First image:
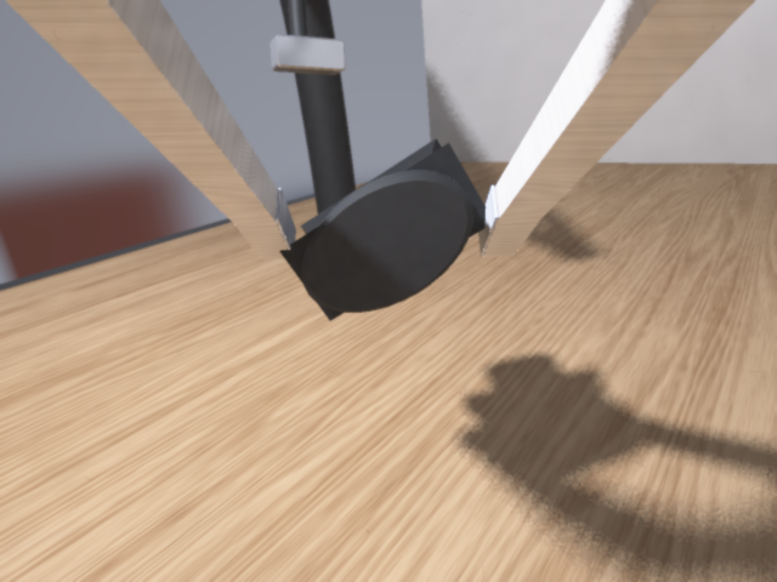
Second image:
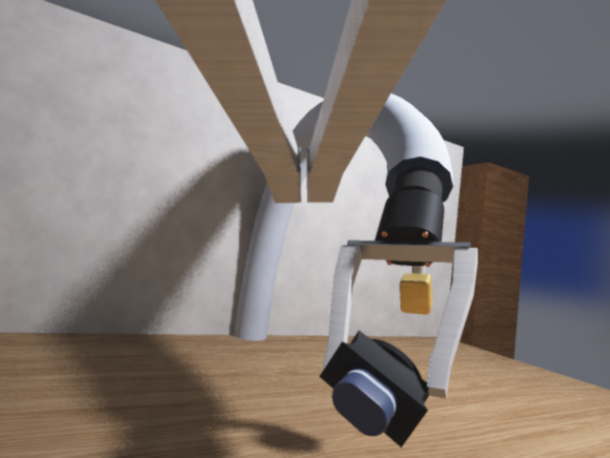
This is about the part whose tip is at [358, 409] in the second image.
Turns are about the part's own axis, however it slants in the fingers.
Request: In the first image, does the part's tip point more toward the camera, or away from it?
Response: away
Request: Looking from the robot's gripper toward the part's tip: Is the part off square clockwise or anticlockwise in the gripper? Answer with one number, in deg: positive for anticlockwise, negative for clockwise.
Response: 31.8
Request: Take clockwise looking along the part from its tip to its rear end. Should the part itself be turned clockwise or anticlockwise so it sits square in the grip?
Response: anticlockwise
